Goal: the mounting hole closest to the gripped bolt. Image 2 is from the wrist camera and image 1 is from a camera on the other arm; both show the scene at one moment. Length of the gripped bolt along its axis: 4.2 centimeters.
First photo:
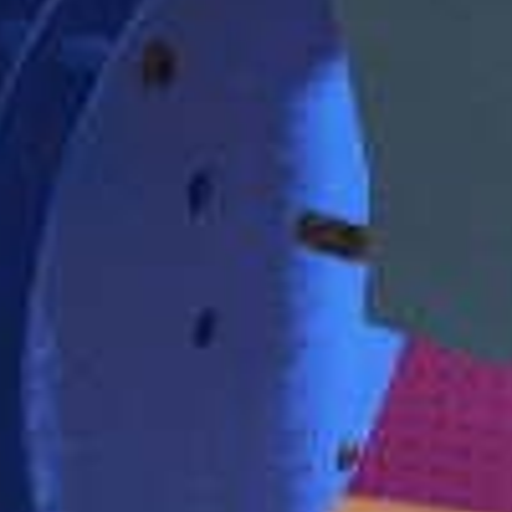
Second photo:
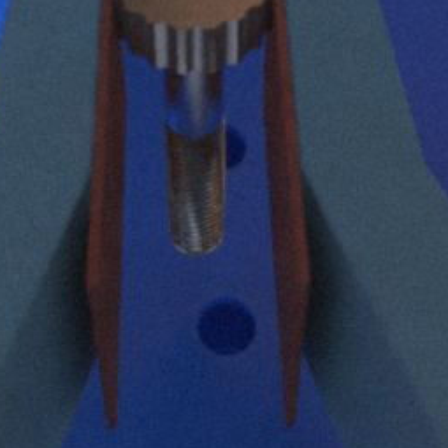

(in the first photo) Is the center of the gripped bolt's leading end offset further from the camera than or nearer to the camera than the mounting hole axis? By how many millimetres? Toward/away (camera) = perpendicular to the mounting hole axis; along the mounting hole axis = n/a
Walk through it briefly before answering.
The first photo: leading end at (301, 226), mounting hole at (200, 191)
The second photo: leading end at (196, 232), mounting hole at (226, 325)
Let g be the gap along the axis, d the offset away from the first photo's camera, and s the offset downward in the first photo
s ≈ 1.7 mm
In the first photo it looks 15.9 mm out along the axis: 0.86 g + 0.51 d = 15.9
In the second photo it looks -3.2 mm across the axis (right is positive): -0.9 d + 0.44 s = -3.2
Solving: g = 15.9 mm, d = 4.4 mm
Answer: Further, 4.4 mm

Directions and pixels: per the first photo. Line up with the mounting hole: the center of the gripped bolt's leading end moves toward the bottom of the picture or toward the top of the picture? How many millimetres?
Up, 1.7 mm

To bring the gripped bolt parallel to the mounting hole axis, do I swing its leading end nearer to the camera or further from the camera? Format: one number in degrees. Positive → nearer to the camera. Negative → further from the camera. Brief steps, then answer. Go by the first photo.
If it were straight, the gripped bolt would be seen about 63° from end-on
It's seen about 64° from end-on
Its tail end leans 64 - 63 = 1° further from the camera, so its leading end points nearer to the camera
Answer: -1

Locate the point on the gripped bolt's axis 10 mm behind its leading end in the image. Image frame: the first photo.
(359, 244)

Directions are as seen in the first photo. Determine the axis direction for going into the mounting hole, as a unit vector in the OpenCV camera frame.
[-0.87, -0.28, 0.40]

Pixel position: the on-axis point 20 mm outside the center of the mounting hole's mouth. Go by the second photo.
(226, 244)

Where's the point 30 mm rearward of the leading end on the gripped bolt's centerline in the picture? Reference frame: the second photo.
(193, 57)

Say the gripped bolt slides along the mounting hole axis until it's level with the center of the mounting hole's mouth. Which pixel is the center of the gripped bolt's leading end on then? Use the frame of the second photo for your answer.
(199, 297)

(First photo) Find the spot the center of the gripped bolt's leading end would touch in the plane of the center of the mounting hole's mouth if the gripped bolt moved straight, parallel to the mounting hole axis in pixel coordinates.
(212, 205)

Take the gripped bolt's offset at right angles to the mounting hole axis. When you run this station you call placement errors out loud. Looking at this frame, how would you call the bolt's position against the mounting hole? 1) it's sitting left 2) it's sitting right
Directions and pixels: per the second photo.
1

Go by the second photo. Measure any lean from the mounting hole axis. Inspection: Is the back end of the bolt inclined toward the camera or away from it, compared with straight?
The back end is inclined 3° away from the camera.

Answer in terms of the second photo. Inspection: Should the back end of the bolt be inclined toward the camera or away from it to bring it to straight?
The back end should be inclined 3° toward the camera.
